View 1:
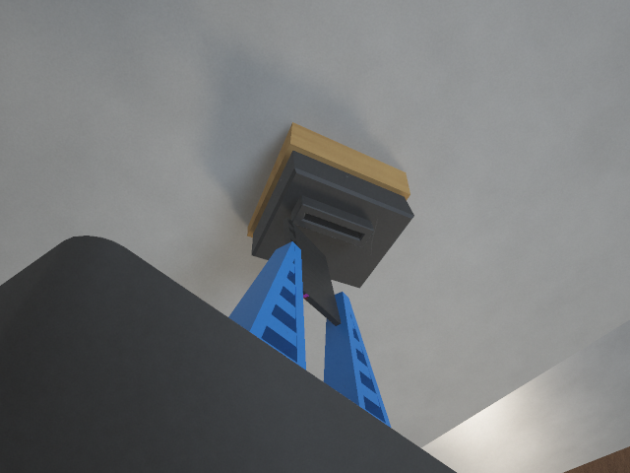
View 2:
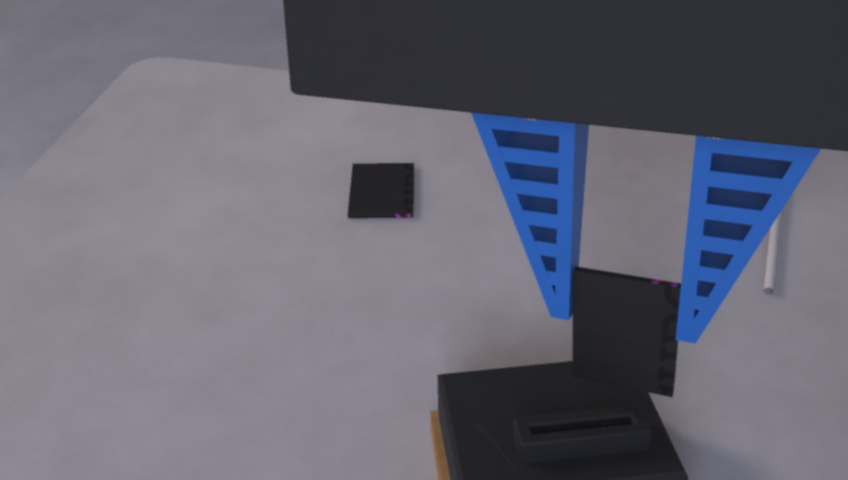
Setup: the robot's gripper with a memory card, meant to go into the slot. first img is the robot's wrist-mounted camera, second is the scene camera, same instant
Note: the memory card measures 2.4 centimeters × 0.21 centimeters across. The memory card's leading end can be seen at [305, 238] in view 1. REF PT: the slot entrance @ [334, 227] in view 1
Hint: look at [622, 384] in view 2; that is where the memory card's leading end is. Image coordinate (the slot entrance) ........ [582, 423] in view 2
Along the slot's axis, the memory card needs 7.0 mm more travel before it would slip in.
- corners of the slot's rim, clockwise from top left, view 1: [306, 214], [363, 234], [359, 239], [303, 219]
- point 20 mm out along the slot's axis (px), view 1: [341, 261]
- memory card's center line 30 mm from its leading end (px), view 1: [316, 301]
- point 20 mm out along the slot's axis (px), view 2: [587, 359]
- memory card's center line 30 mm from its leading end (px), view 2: [626, 284]
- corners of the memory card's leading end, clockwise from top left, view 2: [574, 371], [674, 392], [672, 398], [572, 377]
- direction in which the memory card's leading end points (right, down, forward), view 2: [0.09, 0.83, 0.55]
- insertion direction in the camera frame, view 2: [0.03, 0.83, 0.55]
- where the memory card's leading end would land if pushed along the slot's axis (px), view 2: [619, 406]
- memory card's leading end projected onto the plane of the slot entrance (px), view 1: [303, 227]
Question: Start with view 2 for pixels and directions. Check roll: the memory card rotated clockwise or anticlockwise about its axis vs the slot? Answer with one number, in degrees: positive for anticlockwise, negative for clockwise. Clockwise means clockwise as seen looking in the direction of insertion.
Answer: -29
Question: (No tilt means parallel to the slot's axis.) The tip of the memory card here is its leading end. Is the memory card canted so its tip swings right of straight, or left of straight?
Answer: Right
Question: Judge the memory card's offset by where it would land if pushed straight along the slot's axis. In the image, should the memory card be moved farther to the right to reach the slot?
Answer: No
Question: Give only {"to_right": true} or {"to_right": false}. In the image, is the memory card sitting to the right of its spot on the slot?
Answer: {"to_right": true}
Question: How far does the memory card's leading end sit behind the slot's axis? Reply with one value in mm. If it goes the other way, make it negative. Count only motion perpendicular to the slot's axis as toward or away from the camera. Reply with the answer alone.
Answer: 7.8
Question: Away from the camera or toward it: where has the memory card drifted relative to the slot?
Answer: Away from it
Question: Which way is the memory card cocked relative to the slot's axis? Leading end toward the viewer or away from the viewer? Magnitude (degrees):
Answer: away, 1 deg
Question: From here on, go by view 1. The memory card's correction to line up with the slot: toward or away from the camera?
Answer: Away
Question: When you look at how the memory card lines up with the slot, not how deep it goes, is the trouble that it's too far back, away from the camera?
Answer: No
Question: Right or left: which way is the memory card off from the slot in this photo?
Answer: It's off to the left.
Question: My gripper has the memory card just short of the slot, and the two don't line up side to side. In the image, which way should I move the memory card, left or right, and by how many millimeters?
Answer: Right, 11.3 mm
